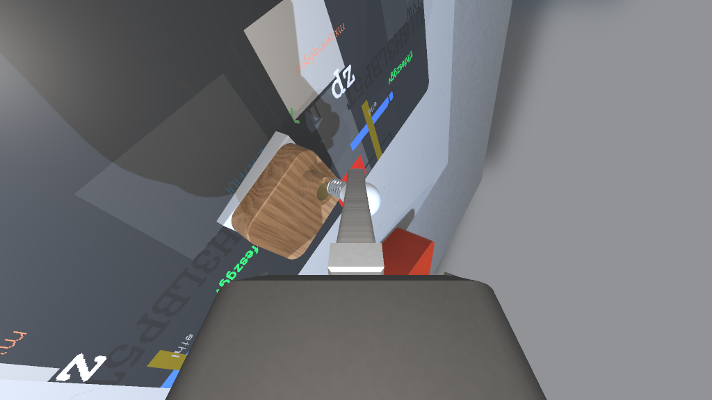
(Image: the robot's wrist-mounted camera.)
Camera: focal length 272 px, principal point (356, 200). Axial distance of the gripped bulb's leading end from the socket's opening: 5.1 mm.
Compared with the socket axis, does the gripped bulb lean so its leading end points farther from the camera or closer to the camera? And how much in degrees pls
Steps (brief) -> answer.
Leading end at (332, 185)
30 mm back along its center line: (368, 202)
If it were straight, that would be at (368, 202)
The difference has a component of 0.0 px farther from the camera
At about 0.8 px/mm, that's 0.0 / 0.8 = 0.0 mm
Its tail end leans asin(0.0 / 30) = 0° that way
Answer: 0°
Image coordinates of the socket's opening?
(323, 191)
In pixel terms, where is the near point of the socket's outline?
(318, 188)
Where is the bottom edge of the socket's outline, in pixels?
(319, 200)
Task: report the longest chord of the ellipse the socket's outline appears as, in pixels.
20 px
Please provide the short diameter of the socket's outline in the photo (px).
12 px
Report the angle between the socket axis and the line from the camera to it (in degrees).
52°
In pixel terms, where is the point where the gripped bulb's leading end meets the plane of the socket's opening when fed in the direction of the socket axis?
(327, 183)
